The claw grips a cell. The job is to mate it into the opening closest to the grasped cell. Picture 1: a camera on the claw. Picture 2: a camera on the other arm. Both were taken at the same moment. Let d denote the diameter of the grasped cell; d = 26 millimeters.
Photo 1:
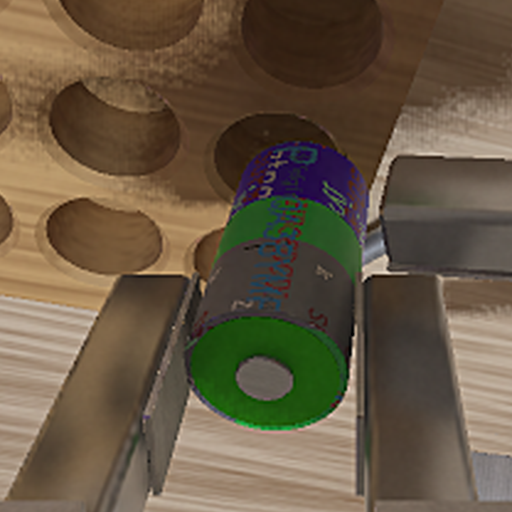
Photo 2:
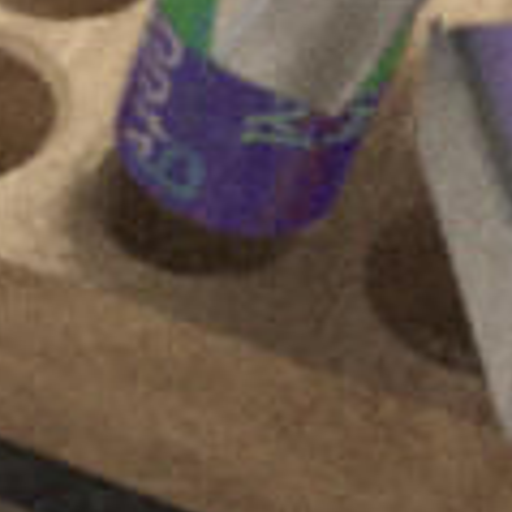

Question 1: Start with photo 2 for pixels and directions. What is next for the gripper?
Tilt the cell's rear end 11 deg left and 4 deg closer to the camera, pivoting on its leading end. Shift the cell 2.2 mm left and 6.4 mm farther from the camera. Then slide it straight in.
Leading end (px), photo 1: (304, 197)
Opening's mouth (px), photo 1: (276, 168)
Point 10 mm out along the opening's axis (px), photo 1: (273, 201)
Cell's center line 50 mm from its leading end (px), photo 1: (265, 374)
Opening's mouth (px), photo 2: (204, 181)
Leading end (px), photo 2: (227, 152)
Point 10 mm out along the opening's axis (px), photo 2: (210, 118)
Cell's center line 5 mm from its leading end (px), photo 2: (239, 118)
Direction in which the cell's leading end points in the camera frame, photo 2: [-0.24, 0.79, 0.56]
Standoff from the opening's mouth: 11.2 mm
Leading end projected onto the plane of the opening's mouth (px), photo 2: (219, 223)
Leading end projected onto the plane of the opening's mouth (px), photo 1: (306, 159)
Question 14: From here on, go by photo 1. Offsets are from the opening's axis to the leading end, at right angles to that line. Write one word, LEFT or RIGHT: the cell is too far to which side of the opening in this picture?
RIGHT
